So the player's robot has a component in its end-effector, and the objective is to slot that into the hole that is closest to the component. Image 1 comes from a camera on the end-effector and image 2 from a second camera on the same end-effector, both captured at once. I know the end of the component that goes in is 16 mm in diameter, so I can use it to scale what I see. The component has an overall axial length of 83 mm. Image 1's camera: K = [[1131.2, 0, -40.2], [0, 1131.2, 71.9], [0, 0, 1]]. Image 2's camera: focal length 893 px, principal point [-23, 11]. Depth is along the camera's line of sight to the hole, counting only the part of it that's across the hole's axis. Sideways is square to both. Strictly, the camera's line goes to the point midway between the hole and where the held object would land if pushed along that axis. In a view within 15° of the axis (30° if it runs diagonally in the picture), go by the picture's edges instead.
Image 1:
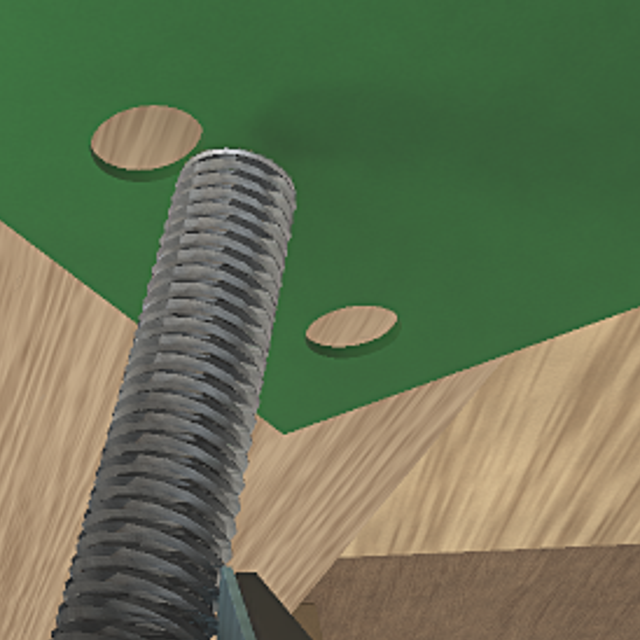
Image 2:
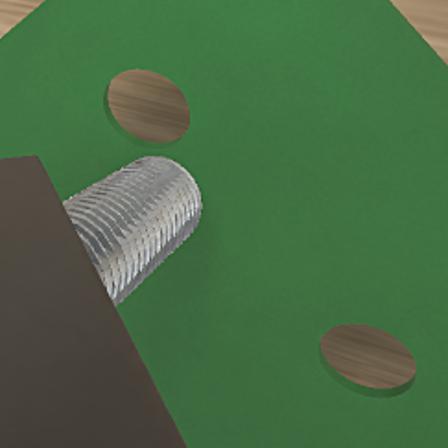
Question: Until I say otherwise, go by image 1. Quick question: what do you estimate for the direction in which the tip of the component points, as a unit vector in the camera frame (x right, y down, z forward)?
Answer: [0.33, -0.66, 0.67]
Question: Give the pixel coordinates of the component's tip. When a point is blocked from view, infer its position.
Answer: [237, 184]
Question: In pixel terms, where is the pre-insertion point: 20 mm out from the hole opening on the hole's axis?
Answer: [164, 255]
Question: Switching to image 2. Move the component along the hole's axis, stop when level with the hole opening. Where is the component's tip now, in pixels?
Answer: [180, 161]
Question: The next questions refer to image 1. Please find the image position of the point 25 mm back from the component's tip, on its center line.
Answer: [203, 335]
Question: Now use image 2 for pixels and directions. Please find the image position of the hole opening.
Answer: [145, 109]
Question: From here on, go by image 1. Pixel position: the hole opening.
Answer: [147, 145]
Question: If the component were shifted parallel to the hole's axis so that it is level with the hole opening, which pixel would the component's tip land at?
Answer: [221, 115]
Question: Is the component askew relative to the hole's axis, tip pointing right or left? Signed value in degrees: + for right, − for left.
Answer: +19
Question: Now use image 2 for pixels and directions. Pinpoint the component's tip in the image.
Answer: [159, 198]
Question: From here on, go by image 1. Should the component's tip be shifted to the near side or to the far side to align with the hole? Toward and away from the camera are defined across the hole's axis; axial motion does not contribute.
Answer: Far side
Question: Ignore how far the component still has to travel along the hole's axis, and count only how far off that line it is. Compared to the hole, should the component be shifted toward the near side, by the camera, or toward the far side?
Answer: Toward the far side, 3 mm.
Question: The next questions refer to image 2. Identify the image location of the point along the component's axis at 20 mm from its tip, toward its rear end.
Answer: [119, 229]
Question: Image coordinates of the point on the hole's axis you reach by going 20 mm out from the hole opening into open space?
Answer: [107, 165]
